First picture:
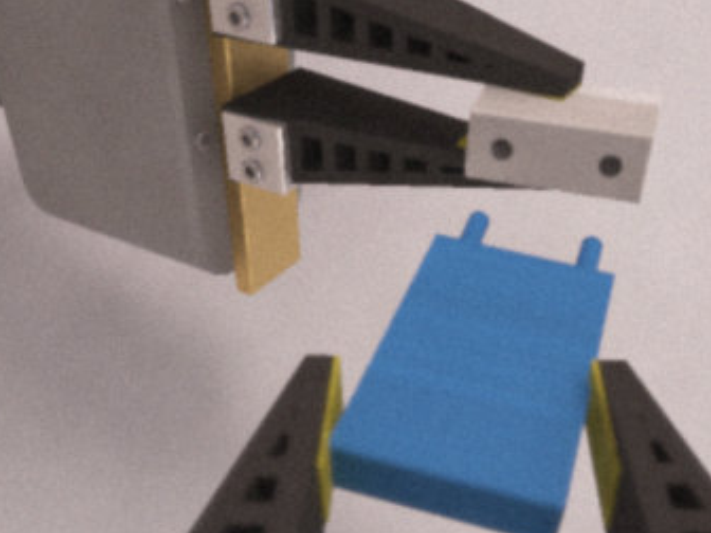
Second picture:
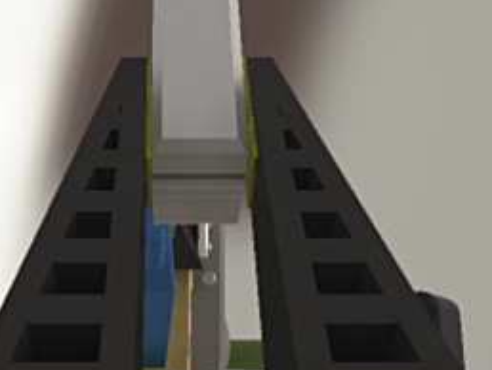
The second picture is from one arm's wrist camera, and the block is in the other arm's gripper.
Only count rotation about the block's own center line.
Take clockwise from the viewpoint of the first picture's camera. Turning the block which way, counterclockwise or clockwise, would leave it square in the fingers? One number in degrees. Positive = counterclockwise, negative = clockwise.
4.7
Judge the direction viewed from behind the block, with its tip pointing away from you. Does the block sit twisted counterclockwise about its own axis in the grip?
no
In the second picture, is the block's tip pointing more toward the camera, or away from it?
toward
